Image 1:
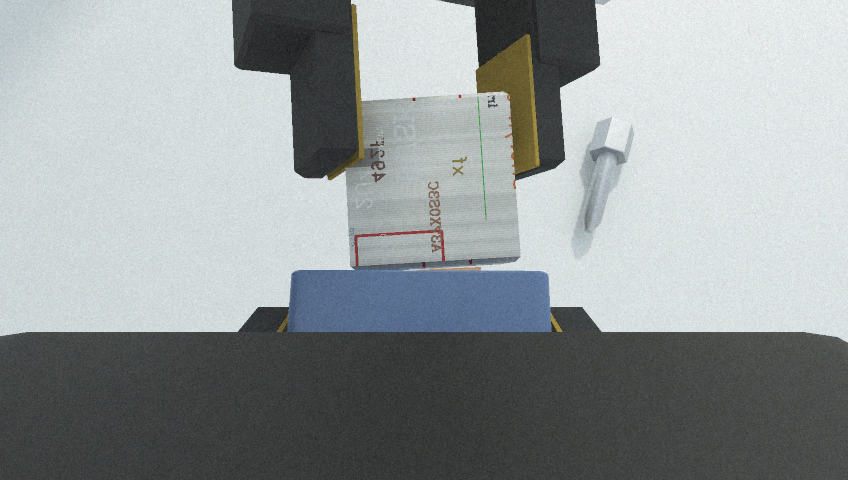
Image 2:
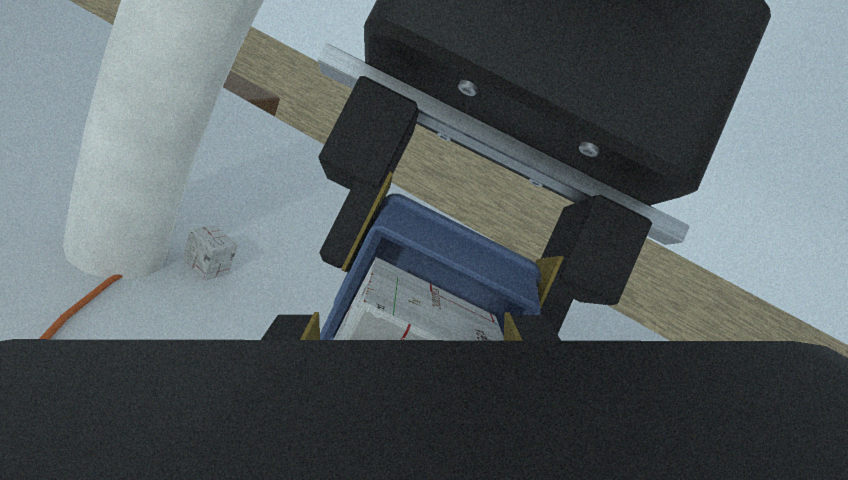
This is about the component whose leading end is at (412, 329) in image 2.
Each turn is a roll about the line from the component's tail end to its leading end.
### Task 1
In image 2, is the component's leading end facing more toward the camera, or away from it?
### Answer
Away
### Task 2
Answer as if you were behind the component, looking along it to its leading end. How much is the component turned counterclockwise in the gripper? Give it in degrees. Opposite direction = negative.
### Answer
-27
